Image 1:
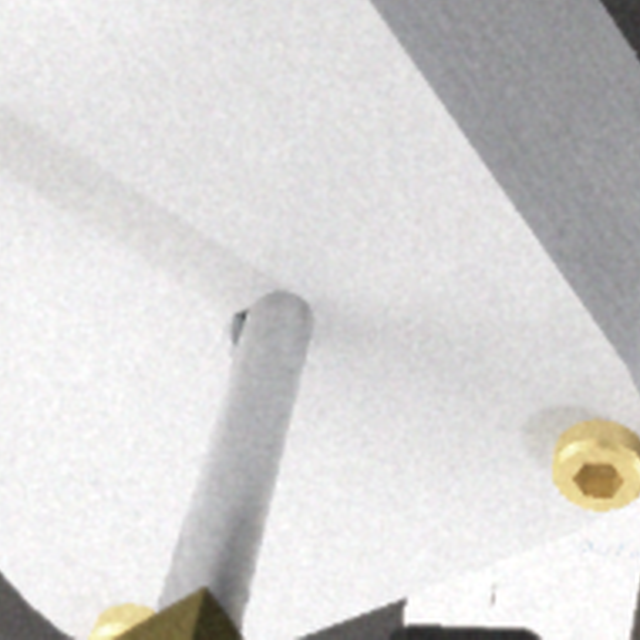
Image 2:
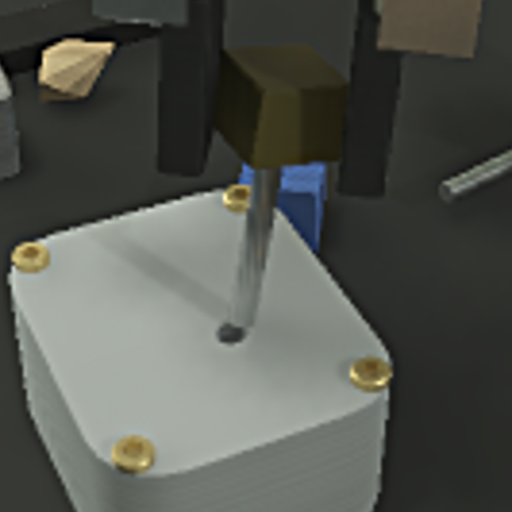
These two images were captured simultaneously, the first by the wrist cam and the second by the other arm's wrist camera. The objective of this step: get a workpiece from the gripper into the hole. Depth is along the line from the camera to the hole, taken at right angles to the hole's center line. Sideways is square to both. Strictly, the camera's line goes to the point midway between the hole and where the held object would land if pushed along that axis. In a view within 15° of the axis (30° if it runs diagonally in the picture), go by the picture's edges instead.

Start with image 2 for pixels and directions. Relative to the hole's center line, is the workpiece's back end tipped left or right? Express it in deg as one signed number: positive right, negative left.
8.5
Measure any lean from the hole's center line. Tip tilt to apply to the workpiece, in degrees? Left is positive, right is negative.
-8.5°
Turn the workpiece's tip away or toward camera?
away
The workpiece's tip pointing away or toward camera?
toward
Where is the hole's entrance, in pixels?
(230, 332)
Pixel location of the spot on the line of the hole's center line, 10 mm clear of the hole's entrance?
(230, 287)
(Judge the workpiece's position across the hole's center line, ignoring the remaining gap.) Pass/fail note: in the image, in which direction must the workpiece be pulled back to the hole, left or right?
Left
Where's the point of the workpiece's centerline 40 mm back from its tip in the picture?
(279, 106)
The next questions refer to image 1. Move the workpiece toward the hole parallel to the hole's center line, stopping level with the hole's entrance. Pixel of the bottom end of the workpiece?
(282, 314)
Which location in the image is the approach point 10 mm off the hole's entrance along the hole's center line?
(212, 466)
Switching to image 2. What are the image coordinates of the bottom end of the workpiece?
(241, 320)
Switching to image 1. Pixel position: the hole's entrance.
(262, 341)
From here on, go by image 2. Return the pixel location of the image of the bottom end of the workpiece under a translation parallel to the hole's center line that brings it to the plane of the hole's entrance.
(241, 322)
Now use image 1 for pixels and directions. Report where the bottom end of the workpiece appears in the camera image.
(280, 322)
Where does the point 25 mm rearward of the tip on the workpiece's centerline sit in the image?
(196, 628)
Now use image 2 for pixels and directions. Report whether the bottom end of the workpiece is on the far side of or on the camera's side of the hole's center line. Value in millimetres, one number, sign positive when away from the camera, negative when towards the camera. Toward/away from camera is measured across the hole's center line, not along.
2
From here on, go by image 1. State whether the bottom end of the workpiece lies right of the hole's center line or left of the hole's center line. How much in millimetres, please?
Right, 1 mm
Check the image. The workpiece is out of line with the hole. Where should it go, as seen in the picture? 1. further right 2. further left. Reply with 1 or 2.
2
